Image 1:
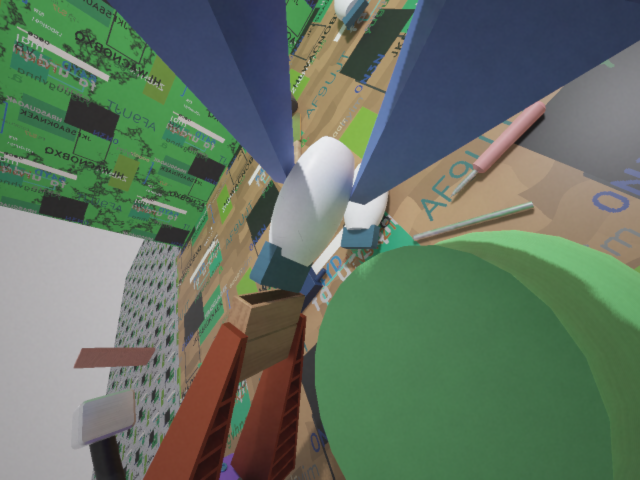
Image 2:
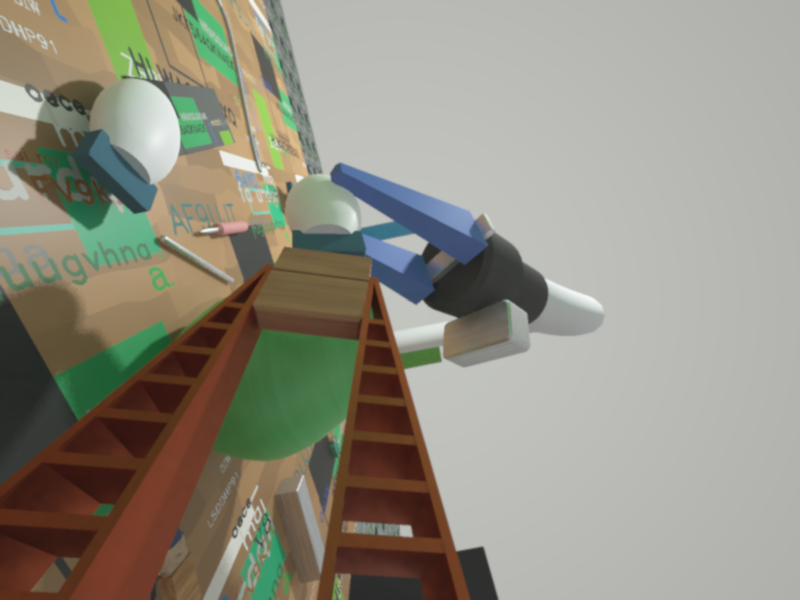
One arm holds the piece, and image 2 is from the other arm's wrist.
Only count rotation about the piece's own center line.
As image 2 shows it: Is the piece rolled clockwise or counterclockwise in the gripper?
counterclockwise

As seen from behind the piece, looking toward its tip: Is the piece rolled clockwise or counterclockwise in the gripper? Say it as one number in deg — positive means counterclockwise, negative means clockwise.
-29.4

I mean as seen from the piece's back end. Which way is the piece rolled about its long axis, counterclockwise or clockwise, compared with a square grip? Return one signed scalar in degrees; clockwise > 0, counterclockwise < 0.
+29.4
